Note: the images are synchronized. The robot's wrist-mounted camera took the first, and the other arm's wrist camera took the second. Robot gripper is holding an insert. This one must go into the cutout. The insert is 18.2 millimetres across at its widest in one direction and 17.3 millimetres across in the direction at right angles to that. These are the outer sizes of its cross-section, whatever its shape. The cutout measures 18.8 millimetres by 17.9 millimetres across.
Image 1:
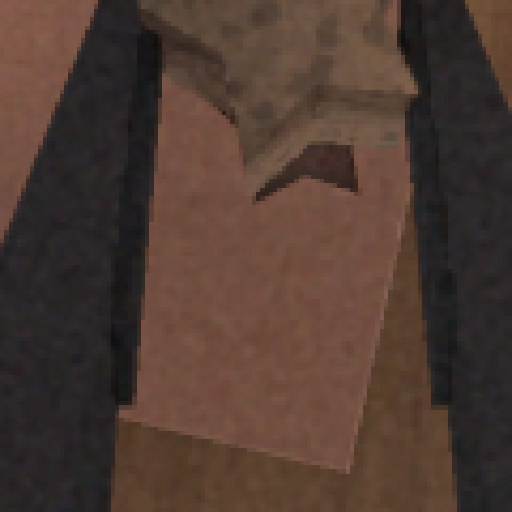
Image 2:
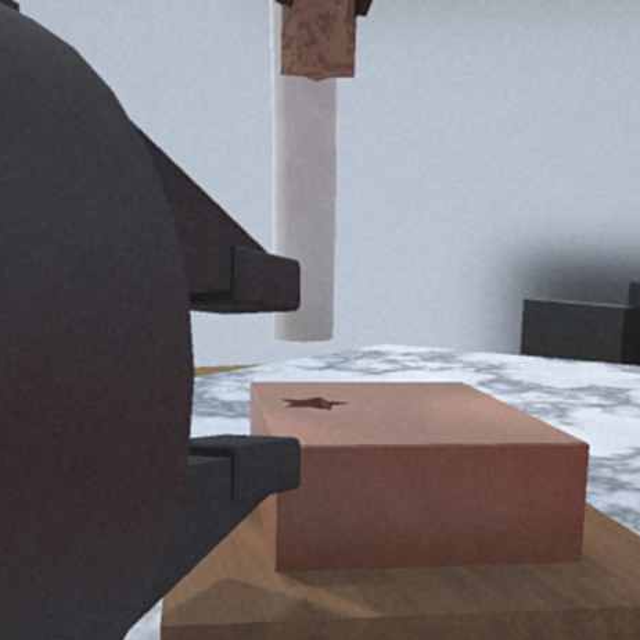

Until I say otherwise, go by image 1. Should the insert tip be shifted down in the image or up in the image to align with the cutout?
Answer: Up
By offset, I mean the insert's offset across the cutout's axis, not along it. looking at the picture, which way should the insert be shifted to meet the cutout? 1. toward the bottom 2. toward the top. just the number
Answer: 2
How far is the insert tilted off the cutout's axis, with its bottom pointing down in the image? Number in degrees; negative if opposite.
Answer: 0.0
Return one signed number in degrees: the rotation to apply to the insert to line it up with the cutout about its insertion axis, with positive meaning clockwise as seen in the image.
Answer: 13.2
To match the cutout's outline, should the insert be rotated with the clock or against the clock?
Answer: with
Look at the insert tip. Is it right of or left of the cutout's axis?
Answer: Left
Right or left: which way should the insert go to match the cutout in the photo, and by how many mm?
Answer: Right, 1.4 mm
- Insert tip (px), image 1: [290, 75]
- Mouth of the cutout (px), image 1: [300, 126]
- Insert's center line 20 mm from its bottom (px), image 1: [291, 34]
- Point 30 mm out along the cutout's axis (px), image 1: [303, 91]
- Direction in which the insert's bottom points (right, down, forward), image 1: [0.01, 0.19, 0.98]
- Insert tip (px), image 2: [318, 73]
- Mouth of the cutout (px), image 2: [312, 403]
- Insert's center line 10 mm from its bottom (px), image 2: [319, 29]
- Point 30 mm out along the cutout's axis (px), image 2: [315, 282]
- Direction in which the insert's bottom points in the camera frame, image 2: [-0.03, 0.99, 0.15]
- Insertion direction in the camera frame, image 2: [-0.03, 0.99, 0.15]
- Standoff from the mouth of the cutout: 79.7 mm
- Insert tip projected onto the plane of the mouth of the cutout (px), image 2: [310, 399]
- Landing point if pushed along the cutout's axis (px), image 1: [287, 174]
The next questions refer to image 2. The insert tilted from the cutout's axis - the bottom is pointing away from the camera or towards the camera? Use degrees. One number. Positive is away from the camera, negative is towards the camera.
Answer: 0.0
